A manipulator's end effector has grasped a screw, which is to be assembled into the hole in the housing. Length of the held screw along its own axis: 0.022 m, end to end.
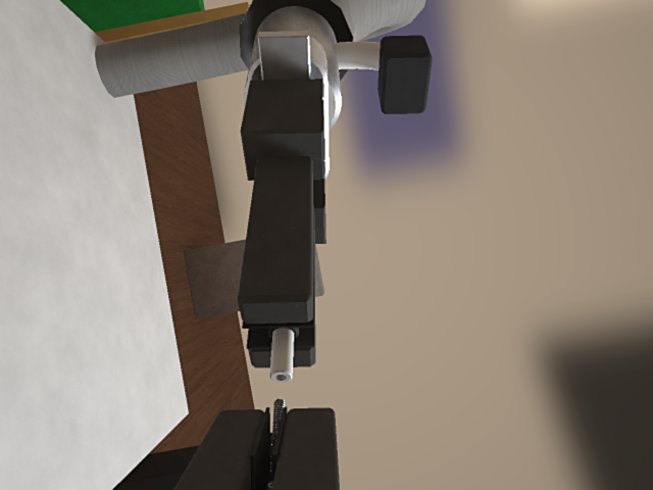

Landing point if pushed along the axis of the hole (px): (280, 379)
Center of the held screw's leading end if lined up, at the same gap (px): (280, 398)

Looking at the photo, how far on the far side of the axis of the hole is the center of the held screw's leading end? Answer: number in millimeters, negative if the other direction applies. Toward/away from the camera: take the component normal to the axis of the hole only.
1
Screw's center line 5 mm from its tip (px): (278, 417)
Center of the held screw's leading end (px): (279, 400)
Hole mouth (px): (281, 377)

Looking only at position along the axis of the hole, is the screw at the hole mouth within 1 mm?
No
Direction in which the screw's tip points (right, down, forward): [-0.02, -0.71, 0.70]

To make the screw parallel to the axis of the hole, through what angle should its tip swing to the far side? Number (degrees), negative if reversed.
2
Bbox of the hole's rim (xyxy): [275, 374, 286, 380]
